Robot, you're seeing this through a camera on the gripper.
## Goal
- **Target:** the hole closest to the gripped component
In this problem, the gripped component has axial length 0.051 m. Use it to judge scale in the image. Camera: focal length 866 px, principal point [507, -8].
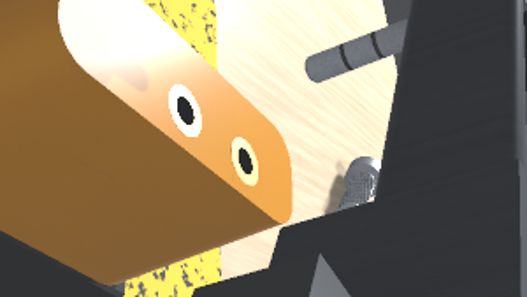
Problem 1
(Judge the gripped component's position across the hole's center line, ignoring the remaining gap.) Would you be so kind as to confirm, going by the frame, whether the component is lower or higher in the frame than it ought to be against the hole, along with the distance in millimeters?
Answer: Lower, 1.6 mm

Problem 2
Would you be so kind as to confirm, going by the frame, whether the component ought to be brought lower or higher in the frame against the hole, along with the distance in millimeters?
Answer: Higher, 1.6 mm

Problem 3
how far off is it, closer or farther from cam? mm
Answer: farther, 2.3 mm
